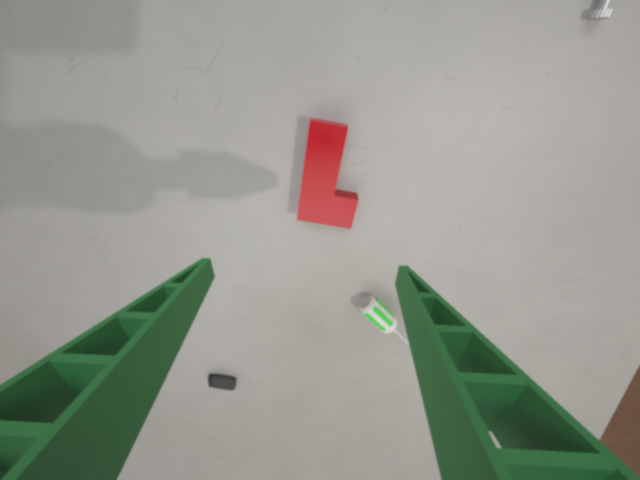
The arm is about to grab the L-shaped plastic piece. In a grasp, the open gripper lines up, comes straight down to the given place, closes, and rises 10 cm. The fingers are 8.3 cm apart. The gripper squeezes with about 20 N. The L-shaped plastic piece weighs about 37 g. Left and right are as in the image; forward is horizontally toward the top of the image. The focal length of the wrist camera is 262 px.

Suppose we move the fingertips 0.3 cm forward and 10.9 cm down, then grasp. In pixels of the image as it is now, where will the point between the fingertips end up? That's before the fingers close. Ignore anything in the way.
(317, 182)

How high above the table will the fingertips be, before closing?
0.9 cm

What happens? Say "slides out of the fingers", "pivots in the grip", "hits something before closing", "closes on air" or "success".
success
